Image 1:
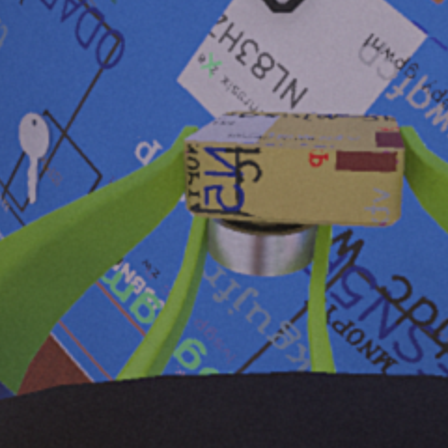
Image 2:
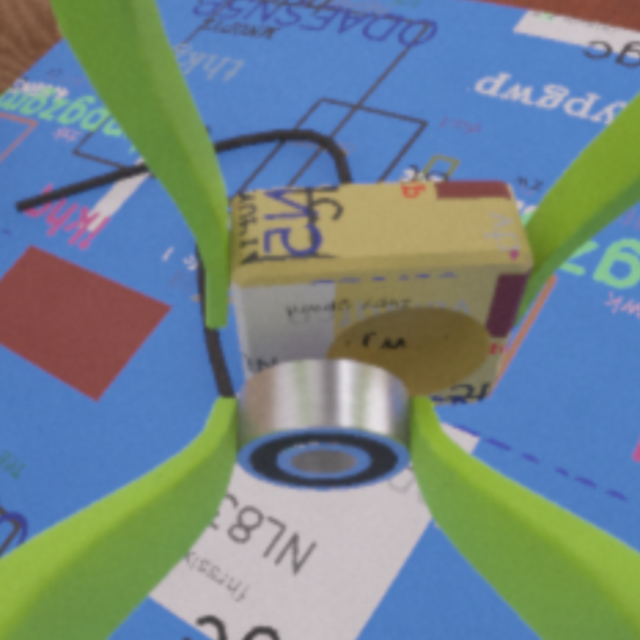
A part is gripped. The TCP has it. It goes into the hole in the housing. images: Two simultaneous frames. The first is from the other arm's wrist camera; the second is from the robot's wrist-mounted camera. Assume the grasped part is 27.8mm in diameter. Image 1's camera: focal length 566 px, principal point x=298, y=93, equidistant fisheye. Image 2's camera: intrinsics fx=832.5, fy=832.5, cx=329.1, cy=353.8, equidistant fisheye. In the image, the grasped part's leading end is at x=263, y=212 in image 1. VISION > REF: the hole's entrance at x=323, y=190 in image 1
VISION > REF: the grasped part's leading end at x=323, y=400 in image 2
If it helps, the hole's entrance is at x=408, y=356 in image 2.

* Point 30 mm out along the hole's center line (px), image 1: x=320, y=299
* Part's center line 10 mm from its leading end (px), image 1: x=261, y=247
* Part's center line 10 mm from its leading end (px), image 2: x=323, y=456
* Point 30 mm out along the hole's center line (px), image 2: x=432, y=522
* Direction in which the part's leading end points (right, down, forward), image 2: [0.00, -0.87, 0.49]
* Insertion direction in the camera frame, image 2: [-0.08, -0.84, 0.54]
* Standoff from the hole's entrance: 6.7 mm
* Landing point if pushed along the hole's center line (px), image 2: x=320, y=365
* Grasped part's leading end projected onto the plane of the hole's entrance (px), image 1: x=263, y=186

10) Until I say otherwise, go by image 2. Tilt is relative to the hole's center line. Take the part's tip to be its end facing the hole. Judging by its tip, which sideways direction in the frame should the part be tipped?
Left

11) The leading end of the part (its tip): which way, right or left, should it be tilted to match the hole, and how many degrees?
Left, 4°

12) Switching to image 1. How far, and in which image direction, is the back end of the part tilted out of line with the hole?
4° to the left

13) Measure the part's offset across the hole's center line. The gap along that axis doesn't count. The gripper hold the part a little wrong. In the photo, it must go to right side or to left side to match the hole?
Right side

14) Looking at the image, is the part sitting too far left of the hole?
Yes
